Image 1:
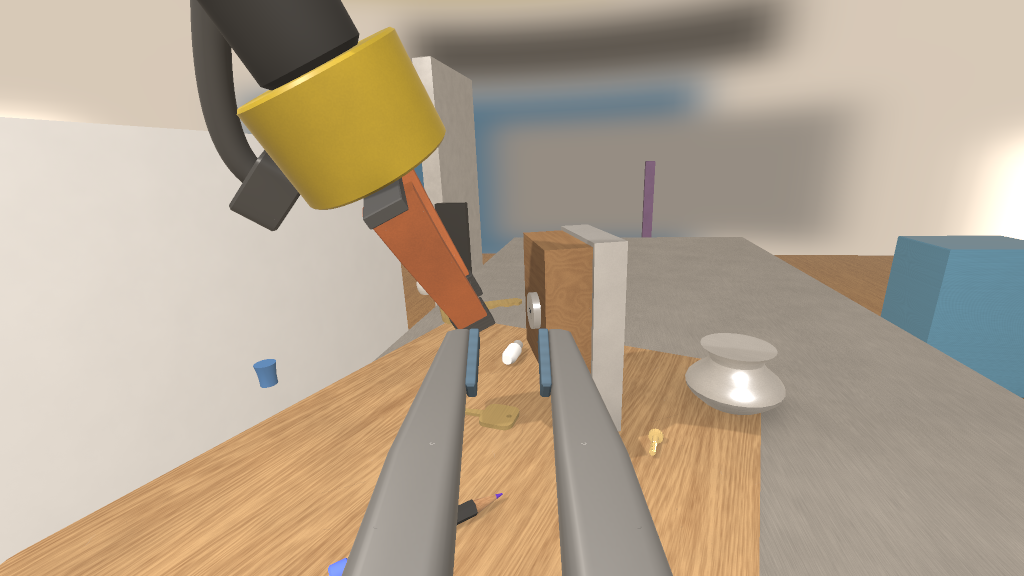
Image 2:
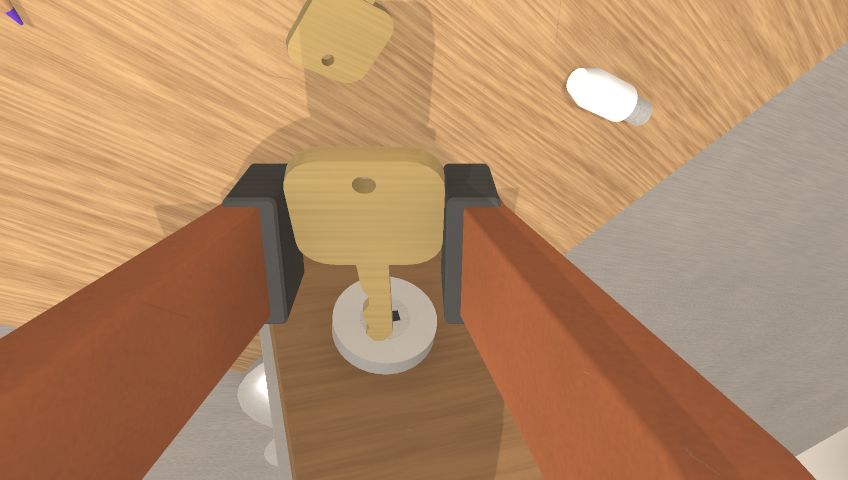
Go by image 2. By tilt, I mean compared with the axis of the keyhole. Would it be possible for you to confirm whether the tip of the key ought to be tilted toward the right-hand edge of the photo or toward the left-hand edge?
It ought to be tilted toward the left-hand edge.
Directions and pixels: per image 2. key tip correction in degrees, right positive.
-7
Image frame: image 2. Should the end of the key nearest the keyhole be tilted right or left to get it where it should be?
left
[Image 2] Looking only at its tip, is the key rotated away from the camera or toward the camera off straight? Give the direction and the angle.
Away from the camera, 2°
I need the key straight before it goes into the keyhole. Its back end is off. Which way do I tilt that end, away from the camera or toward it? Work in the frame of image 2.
Away from the camera.
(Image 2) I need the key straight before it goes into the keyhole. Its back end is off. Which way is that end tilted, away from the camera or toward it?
Toward the camera.
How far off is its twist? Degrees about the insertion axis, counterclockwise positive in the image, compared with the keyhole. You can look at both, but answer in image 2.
-16
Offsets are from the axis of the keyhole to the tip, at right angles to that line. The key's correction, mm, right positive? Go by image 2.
0.9 mm
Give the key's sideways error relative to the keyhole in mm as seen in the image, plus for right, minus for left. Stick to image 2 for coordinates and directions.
-0.9 mm
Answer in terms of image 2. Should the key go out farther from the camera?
Yes
